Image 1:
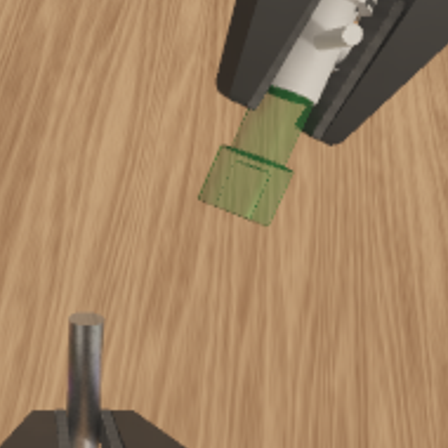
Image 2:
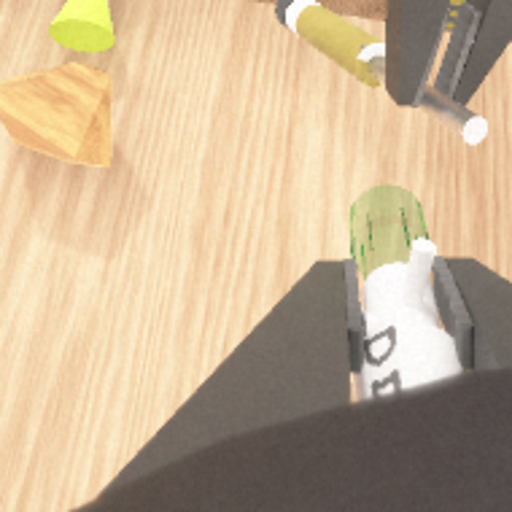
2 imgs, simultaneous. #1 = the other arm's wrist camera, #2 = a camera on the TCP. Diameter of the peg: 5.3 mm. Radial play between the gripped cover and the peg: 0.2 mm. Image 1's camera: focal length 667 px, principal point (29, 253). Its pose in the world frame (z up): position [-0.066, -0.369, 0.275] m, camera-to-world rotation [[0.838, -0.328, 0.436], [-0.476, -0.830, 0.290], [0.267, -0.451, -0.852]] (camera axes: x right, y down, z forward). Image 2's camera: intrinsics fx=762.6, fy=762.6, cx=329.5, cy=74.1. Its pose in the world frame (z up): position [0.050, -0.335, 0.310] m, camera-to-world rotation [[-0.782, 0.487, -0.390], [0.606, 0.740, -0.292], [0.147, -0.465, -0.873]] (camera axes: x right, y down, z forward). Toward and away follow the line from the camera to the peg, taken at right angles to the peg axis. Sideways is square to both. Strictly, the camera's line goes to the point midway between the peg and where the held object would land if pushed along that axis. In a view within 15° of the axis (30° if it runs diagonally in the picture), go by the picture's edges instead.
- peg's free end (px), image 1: (86, 318)
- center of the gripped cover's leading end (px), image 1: (232, 213)
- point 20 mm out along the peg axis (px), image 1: (91, 184)
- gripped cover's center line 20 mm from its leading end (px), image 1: (287, 89)
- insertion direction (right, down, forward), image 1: [-0.01, 0.96, 0.29]
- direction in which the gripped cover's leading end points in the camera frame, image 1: [-0.36, 0.92, 0.17]
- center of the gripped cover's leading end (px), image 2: (385, 216)
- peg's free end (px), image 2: (475, 130)
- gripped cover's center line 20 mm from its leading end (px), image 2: (397, 296)
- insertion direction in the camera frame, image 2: [-0.38, -0.30, 0.88]
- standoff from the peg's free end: 14 mm
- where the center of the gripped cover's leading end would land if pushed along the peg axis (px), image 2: (350, 180)
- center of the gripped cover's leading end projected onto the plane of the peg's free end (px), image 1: (223, 295)
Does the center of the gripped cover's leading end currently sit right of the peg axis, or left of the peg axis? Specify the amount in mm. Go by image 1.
20 mm right
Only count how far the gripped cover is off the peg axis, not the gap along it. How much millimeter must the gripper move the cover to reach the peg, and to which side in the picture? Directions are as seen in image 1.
20 mm to the left
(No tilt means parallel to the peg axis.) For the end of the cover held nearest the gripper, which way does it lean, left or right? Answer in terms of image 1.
right
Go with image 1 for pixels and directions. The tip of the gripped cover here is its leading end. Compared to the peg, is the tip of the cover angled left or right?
Left.
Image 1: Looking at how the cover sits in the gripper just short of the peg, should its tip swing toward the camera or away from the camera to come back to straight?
Its tip should swing 10.6° away from the camera.
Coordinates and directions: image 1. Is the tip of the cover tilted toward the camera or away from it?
toward
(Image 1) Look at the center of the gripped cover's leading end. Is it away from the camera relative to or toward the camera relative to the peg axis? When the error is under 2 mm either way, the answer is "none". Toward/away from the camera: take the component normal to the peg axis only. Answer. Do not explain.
away
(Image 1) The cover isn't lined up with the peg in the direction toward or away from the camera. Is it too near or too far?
Too far
